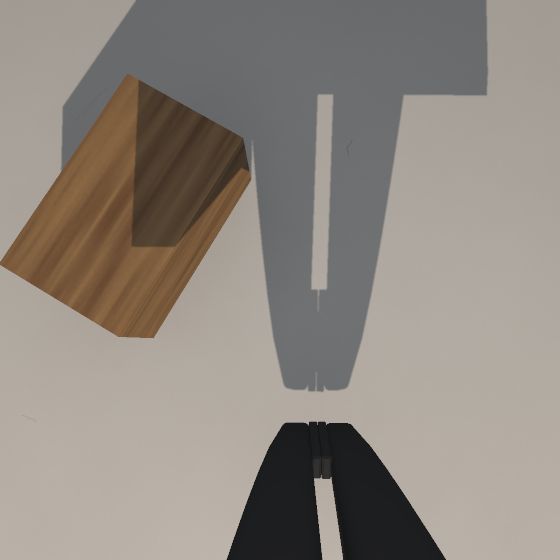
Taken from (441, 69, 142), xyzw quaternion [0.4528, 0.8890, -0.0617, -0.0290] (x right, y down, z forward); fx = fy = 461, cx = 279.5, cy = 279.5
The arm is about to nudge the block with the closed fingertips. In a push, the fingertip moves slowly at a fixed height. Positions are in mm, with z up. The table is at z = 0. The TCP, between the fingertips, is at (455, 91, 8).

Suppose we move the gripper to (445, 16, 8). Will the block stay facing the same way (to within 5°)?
No

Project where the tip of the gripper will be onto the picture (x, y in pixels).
(129, 248)

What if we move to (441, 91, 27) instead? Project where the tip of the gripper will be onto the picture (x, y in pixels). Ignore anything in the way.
(356, 396)

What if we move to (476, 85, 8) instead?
(254, 481)

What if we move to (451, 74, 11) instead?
(276, 385)
